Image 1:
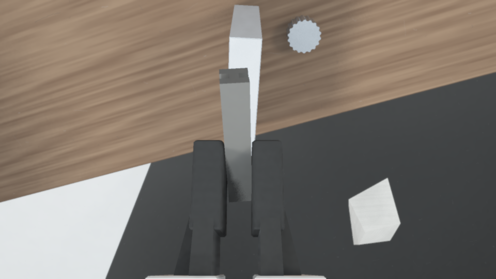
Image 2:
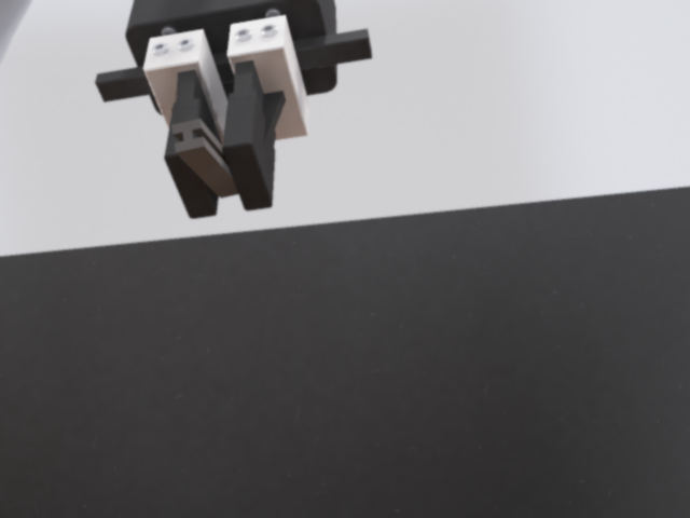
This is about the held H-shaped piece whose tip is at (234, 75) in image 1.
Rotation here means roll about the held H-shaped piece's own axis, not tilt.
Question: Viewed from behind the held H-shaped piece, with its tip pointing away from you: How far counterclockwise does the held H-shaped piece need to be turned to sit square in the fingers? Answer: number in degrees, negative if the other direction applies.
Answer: 5
